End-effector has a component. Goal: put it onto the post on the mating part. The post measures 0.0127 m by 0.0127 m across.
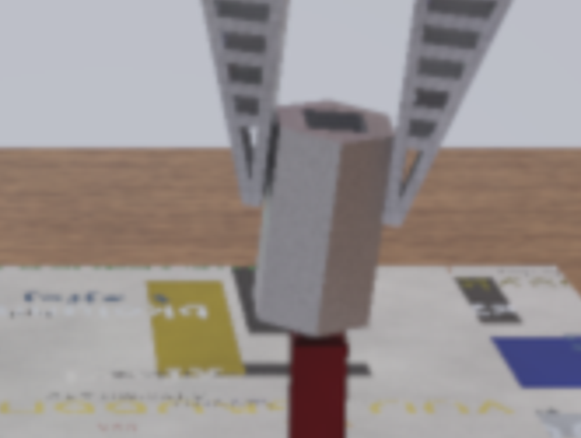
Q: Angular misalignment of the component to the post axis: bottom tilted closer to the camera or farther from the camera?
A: farther
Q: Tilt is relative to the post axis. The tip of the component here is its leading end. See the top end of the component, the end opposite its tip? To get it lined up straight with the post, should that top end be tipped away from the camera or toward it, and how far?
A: Away from the camera, 8 degrees.
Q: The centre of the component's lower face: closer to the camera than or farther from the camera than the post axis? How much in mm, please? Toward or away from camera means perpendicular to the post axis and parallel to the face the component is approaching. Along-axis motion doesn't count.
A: Unclear from this view: probably between 6 mm closer and 7 mm farther. I'd look again from closer, or from another side.
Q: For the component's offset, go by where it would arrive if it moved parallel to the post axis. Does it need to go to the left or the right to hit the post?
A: right
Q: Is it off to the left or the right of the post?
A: left
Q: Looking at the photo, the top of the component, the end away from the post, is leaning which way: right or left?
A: right
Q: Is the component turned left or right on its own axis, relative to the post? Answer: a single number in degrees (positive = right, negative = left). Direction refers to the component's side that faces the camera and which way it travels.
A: 2
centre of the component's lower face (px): (310, 311)
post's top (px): (319, 330)
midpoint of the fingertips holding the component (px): (323, 206)
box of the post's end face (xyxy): [294, 324, 344, 337]
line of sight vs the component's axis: 67°
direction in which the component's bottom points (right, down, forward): [-0.08, 0.87, 0.49]
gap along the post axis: 5 mm
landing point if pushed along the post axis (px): (309, 332)
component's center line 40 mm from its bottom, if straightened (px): (316, 129)
